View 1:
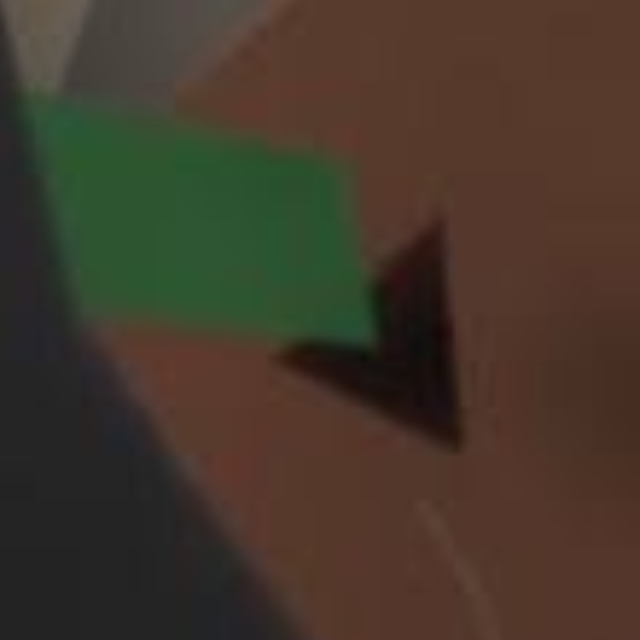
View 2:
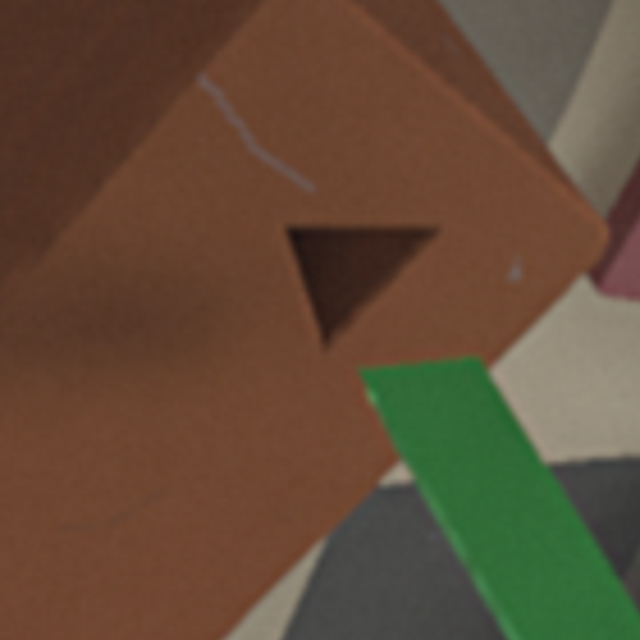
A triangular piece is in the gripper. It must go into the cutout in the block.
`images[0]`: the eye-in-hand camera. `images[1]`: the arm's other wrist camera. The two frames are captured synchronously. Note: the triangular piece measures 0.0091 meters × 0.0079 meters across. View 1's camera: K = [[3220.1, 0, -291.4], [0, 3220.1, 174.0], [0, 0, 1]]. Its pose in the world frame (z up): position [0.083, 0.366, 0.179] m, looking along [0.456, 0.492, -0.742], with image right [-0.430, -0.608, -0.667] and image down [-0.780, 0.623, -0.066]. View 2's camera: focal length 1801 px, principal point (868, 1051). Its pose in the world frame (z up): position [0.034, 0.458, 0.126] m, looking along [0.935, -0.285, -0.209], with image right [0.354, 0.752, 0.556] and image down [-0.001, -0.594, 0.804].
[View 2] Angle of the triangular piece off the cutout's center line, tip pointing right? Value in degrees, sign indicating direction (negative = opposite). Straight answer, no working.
+3
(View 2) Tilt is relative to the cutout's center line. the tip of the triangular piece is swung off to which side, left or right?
right
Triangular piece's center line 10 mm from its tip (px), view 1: (200, 245)
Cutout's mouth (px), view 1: (391, 348)
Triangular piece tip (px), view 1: (310, 263)
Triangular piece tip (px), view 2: (410, 391)
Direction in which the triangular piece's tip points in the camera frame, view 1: [0.63, 0.10, 0.77]
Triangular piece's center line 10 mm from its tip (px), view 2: (480, 506)
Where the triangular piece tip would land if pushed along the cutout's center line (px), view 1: (390, 270)
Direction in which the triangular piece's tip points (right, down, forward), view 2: [-0.51, -0.84, 0.19]
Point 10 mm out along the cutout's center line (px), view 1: (280, 342)
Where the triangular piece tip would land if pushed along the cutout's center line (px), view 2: (356, 312)
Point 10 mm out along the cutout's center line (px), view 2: (426, 380)
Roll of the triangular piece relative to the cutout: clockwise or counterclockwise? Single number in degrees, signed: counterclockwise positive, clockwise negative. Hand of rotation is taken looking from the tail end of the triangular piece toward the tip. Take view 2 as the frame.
+6
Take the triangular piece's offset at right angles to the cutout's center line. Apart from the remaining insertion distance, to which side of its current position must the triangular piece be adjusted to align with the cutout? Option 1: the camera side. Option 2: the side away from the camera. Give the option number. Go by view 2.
1
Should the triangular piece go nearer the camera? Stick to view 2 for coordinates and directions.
Yes
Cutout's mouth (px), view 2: (349, 271)
